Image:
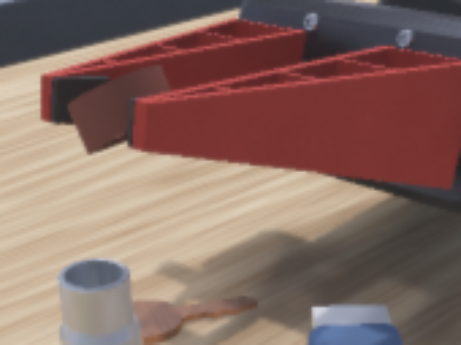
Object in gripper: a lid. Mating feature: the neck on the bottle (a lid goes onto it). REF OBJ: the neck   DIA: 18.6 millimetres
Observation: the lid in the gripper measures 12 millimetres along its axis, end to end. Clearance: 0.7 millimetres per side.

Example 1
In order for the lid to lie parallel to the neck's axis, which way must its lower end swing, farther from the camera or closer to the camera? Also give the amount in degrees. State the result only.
23.0° farther

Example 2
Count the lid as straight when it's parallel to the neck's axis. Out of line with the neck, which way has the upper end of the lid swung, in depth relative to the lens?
Away from the lens

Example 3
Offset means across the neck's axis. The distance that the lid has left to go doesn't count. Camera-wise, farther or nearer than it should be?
Farther

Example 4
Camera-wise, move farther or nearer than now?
Nearer

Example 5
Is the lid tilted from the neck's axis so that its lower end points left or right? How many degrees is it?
18.3° right

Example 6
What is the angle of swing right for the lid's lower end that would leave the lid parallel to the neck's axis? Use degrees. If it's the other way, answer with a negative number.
-18.3
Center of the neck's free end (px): (93, 273)
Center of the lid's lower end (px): (133, 134)
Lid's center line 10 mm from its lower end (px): (117, 93)
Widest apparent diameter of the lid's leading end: 101 px
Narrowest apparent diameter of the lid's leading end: 8 px
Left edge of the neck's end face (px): (57, 276)
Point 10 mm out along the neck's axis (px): (89, 237)
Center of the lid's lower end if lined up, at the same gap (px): (79, 146)
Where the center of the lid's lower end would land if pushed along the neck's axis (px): (143, 260)
